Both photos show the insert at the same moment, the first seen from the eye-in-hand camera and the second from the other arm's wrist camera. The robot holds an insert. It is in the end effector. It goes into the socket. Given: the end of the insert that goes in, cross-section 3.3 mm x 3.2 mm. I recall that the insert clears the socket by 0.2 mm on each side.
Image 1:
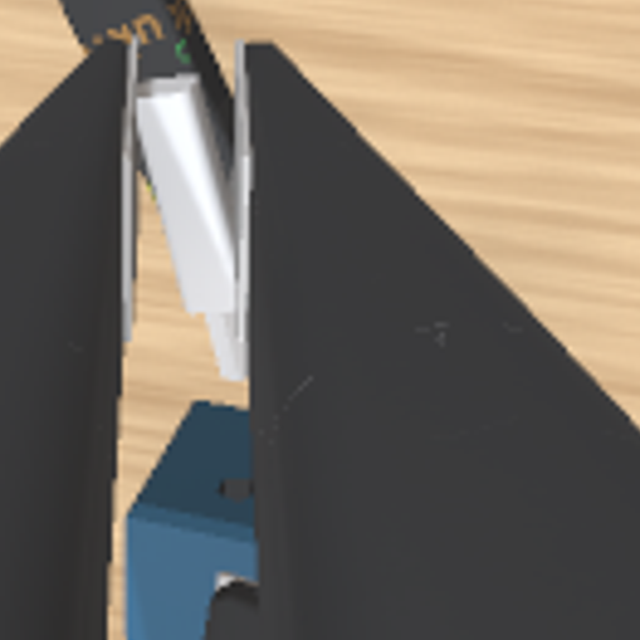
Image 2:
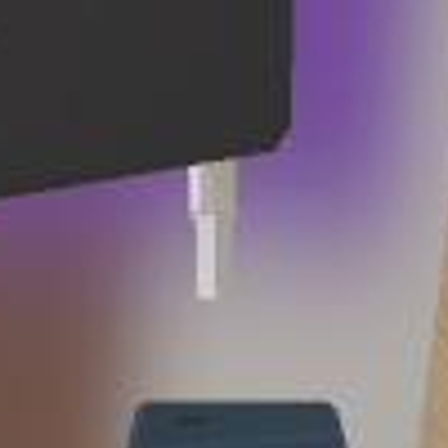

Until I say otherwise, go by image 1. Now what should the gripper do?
Swing the insert's rear end 14 degrees right and 3 degrees toward the camera, pivoting on its tip. Move the insert 2.1 mm toward the camera. Then slide it straight in.
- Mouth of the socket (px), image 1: [237, 488]
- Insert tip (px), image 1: [240, 372]
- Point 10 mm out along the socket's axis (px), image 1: [239, 396]
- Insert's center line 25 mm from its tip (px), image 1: [172, 119]
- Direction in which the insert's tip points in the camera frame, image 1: [0.24, 0.90, 0.37]
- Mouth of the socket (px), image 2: [195, 420]
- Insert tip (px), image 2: [216, 298]
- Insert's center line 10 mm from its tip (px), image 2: [213, 187]
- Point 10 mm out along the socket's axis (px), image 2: [194, 312]
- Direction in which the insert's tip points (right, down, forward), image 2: [0.02, 1.00, 0.07]
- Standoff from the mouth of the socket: 11.2 mm
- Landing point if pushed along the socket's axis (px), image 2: [216, 418]
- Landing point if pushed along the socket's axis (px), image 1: [237, 475]
